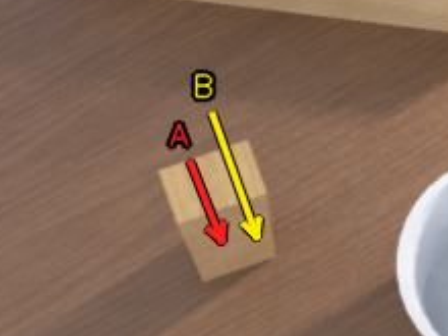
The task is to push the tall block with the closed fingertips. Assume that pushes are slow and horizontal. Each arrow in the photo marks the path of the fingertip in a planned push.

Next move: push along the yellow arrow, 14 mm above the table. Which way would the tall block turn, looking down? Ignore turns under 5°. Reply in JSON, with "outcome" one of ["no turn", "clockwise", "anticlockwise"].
{"outcome": "clockwise"}
